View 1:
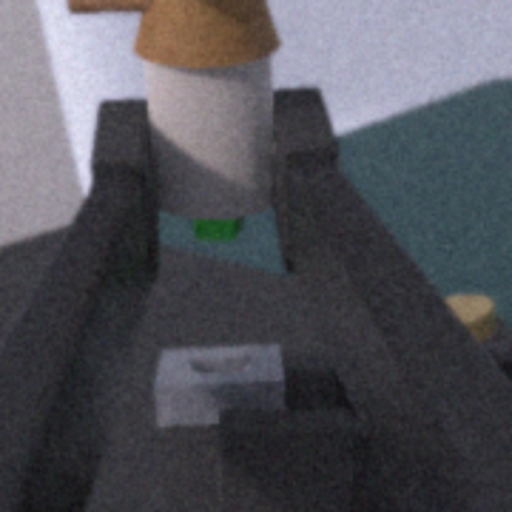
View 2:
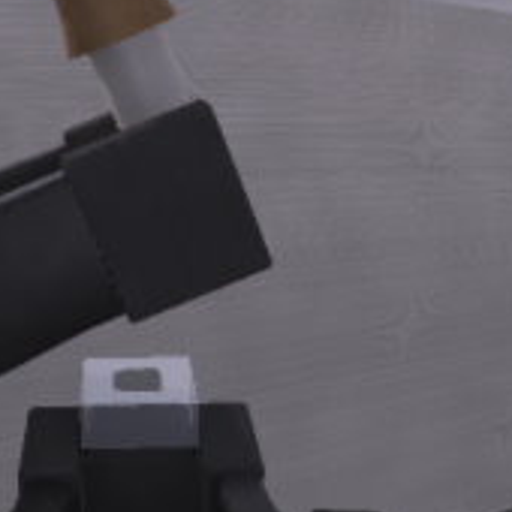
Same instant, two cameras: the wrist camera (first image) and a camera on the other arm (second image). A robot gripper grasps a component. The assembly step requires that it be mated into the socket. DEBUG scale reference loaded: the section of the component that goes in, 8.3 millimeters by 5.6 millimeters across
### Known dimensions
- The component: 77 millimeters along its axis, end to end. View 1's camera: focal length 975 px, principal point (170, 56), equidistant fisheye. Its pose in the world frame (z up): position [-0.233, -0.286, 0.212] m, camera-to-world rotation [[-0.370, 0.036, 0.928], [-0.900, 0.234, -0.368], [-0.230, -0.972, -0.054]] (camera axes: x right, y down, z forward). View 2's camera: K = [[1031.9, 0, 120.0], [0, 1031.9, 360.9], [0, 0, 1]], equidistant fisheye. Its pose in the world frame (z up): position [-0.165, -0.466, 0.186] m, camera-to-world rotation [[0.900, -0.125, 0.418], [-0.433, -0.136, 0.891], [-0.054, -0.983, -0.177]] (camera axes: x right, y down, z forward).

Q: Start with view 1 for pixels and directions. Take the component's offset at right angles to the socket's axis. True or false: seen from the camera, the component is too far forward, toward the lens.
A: False
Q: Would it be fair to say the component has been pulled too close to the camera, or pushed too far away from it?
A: pushed
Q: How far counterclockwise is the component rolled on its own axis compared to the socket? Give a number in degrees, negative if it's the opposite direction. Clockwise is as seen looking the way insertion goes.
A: -3.8
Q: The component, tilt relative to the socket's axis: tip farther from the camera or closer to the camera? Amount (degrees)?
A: Farther, 21.4 degrees
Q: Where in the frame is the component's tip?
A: (217, 230)
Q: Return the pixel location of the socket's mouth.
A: (220, 364)
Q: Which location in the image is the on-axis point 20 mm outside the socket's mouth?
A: (212, 238)
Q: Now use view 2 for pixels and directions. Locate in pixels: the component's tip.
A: (211, 251)
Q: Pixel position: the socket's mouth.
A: (137, 379)
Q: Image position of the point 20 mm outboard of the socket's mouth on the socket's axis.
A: (135, 244)
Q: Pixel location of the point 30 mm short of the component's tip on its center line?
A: (128, 51)
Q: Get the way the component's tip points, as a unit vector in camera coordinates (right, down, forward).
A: [0.39, 0.86, 0.32]
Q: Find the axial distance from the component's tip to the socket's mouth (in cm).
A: 1.89 cm
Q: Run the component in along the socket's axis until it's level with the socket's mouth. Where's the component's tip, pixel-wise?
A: (211, 379)
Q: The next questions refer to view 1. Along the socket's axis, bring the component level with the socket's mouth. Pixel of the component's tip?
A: (223, 342)
